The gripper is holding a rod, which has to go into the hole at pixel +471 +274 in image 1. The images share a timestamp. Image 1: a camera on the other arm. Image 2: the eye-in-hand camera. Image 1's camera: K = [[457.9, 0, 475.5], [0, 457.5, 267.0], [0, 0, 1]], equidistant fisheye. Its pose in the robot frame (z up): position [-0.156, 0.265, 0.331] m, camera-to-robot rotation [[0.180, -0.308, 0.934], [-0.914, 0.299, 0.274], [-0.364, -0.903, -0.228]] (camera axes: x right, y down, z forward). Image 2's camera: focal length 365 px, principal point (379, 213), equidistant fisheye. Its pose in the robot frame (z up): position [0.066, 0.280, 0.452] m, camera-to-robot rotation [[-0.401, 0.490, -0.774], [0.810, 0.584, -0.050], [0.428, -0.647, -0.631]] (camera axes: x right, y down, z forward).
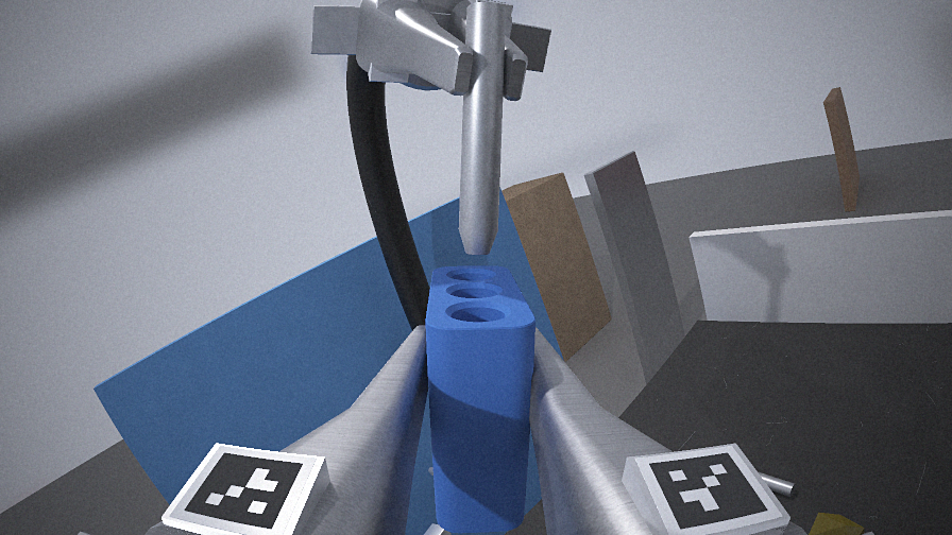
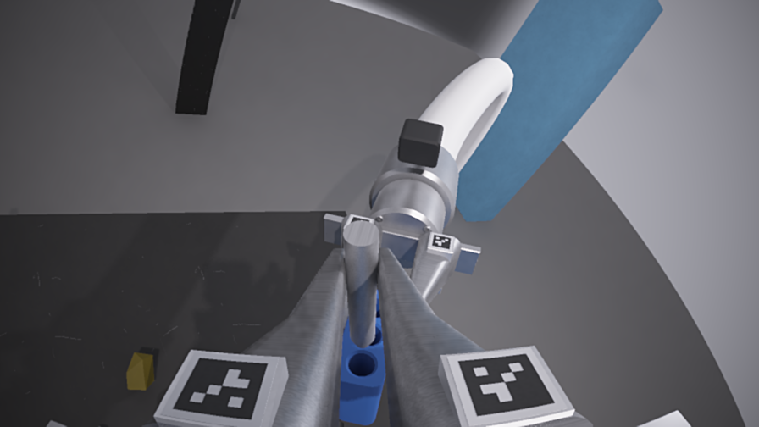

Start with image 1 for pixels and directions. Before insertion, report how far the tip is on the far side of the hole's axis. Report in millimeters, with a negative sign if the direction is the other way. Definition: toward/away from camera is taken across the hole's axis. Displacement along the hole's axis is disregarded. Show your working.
Image 1: tip at (477, 253), hole at (471, 274)
Image 2: tip at (362, 342), hole at (361, 363)
Let g be the gap along the axis, d the offset away from image 1's camera, and s the offset to the right in image 1
s ≈ 1.9 mm
In image 1 it looks 6.2 mm out along the axis: 0.97 g + 0.24 d = 6.2
In image 2 it looks 10.5 mm out along the axis: 0.45 g - 0.88 d + 0.16 s = 10.5
Solving: g = 8.2 mm, d = -7.4 mm
=> -7.4
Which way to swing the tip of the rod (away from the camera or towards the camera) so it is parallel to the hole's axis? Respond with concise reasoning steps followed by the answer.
If it were straight, the rod would be seen about 78° from end-on
It's seen about 82° from end-on
Its rear end leans 82 - 78 = 4° away from the camera, so its tip points towards the camera
=> away
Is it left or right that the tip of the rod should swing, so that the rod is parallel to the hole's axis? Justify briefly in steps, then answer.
Tip at (477, 253)
50 mm back along its center line: (483, 83)
If it were straight, that would be at (477, 81)
The difference has a component of 6.6 px right
At about 3.48 px/mm, that's 6.6 / 3.48 = 1.9 mm
Its rear end leans asin(1.9 / 50) = 2° that way, so its tip points left
=> right
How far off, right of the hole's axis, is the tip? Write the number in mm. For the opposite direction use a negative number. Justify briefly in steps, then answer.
Tip at (477, 253), hole at (471, 274)
Gap along the axis ≈ 8.2 mm
Pushed straight in, it lands at (477, 280)
Its miss has a component of 6.3 px right
Scale that way ≈ 3.27 px/mm
Offset = 6.3 / 3.27 = 1.9 mm
=> 1.9
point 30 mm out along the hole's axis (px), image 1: (470, 177)
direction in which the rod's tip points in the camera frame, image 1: [-0.04, 0.98, 0.17]
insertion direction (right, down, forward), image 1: [0.00, 0.97, 0.23]
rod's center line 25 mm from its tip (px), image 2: (362, 314)
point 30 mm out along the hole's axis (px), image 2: (364, 331)
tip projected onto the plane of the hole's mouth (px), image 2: (361, 350)
